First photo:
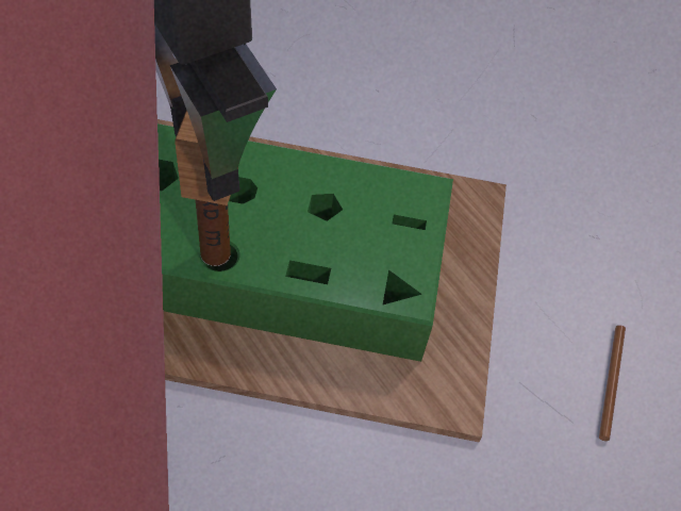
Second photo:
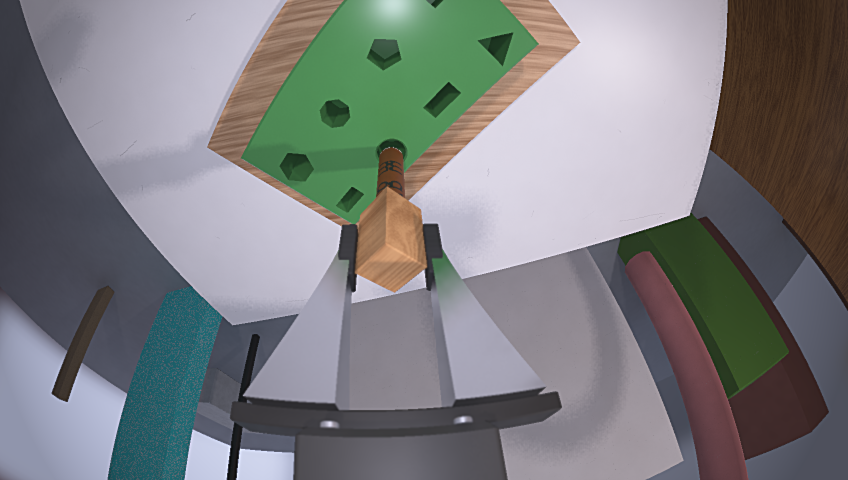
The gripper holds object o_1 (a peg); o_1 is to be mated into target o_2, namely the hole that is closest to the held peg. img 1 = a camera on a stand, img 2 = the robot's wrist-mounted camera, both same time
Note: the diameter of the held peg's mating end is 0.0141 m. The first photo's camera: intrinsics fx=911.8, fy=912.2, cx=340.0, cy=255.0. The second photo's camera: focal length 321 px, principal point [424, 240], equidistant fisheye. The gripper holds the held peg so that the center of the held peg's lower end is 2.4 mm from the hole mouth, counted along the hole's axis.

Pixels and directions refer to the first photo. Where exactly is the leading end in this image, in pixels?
[215, 253]
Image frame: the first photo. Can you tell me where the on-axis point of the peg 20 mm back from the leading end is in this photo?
[213, 228]
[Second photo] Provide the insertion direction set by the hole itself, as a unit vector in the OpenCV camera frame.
[-0.09, -0.67, 0.74]
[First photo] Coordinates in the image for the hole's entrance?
[219, 255]
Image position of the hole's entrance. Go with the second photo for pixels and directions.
[391, 153]
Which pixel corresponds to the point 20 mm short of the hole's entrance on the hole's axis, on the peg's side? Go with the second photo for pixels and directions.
[391, 169]
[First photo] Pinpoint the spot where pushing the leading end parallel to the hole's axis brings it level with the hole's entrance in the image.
[215, 256]
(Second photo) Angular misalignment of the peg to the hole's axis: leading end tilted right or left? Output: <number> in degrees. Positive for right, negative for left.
1
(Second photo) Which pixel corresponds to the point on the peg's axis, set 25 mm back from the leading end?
[390, 180]
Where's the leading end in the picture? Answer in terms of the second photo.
[391, 158]
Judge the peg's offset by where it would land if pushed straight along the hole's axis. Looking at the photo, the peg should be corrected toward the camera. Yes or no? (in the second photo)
Yes
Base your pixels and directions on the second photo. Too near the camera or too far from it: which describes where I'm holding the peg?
Too far from it.
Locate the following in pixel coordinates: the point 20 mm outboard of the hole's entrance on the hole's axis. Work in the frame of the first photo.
[218, 230]
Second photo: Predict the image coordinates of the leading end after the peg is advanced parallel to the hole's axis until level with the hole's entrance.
[391, 156]
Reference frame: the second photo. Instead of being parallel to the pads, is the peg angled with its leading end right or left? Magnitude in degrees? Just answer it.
1° right
